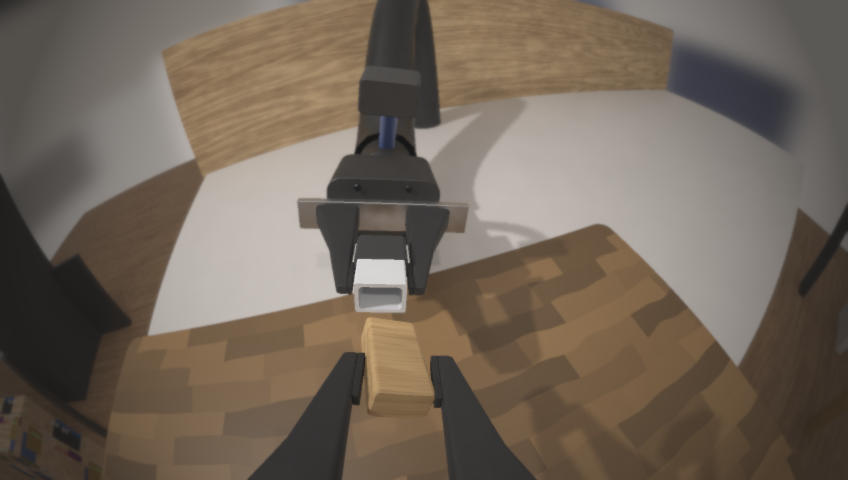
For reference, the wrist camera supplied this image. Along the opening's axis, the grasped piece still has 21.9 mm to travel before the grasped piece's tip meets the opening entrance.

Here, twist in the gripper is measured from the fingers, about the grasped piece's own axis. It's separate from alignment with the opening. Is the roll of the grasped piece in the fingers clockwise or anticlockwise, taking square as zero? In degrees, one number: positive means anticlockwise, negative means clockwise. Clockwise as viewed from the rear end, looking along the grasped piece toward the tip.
-13.8
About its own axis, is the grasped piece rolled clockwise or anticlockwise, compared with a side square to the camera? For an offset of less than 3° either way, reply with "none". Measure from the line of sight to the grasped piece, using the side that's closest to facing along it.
clockwise
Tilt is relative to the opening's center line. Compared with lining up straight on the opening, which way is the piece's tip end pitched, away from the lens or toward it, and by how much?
Away from the lens, 9.3°
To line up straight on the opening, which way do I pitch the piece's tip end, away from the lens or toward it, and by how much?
Toward the lens, 9.3°
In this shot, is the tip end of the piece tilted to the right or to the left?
It's tilted to the left.
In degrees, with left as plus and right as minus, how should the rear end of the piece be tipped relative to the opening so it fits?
+5.4°
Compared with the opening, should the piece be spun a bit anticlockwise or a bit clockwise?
anticlockwise
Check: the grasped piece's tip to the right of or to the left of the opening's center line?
right
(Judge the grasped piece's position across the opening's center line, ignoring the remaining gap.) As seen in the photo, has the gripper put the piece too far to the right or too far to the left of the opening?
It has put it too far to the right.
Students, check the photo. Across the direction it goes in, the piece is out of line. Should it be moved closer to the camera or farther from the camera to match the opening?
Farther
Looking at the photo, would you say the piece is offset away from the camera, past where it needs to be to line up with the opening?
No
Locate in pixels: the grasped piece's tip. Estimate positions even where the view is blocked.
[387, 332]
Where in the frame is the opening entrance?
[380, 298]
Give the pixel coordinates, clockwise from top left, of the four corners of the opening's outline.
[357, 286], [402, 287], [401, 309], [359, 309]
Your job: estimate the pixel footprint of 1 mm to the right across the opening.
2.2
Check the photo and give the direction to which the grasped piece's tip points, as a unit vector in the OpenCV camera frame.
[-0.21, -0.33, 0.92]
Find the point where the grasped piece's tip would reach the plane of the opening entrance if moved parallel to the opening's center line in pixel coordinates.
[386, 296]
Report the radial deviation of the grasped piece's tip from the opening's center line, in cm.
0.34
